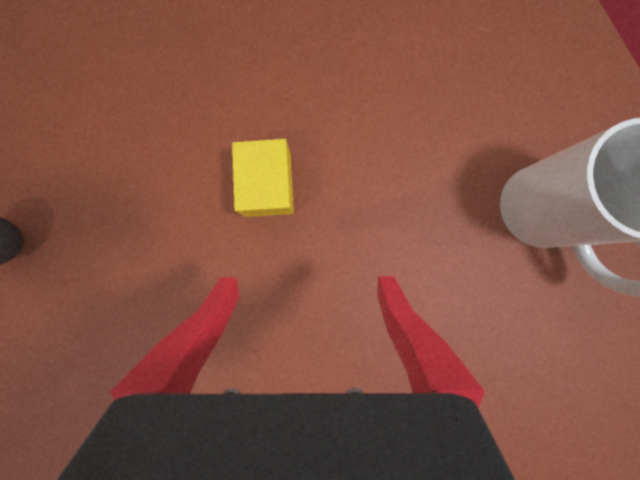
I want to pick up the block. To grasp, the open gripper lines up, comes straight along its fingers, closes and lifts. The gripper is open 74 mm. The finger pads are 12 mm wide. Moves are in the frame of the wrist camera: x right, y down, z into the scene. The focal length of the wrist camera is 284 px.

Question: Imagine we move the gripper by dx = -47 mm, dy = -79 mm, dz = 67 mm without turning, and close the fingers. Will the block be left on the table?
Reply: No
